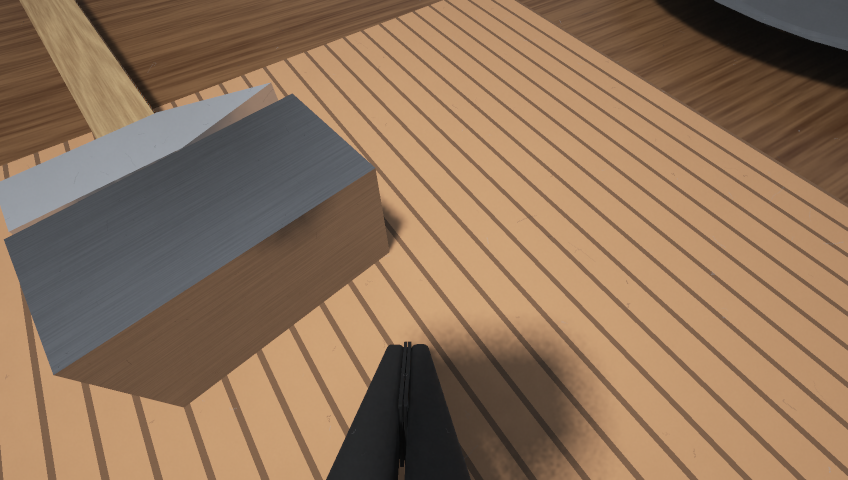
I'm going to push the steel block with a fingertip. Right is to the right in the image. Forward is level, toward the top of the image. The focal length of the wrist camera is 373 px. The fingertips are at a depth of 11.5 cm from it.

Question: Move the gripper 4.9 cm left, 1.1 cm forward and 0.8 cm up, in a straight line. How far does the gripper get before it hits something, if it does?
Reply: About 4.0 cm
